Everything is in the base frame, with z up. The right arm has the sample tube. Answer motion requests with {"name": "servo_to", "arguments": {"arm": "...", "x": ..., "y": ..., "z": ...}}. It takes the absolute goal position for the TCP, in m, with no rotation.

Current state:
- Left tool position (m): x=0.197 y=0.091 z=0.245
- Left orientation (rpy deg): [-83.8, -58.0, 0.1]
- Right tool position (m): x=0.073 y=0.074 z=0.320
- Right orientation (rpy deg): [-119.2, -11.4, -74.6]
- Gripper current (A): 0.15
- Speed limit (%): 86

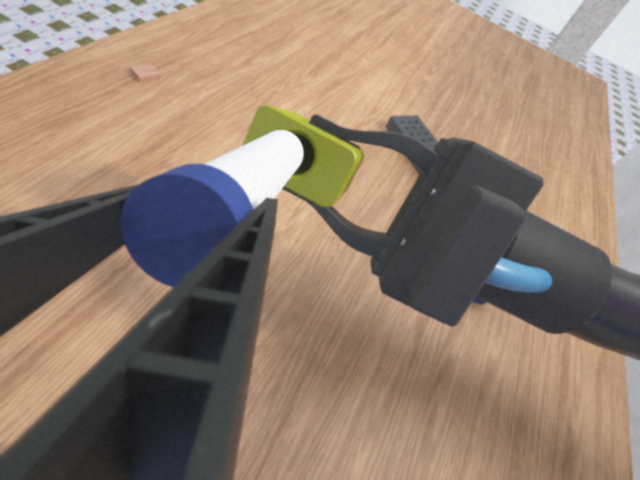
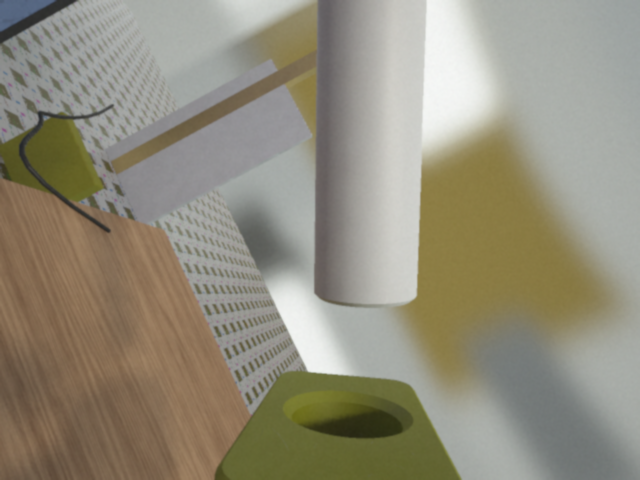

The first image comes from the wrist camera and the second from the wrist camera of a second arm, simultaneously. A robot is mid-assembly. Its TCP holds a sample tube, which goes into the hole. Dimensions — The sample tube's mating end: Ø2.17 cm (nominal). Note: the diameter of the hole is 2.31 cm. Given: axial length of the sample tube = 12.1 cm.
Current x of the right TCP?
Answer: 0.073 m

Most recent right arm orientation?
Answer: [-119.2, -11.4, -74.6]
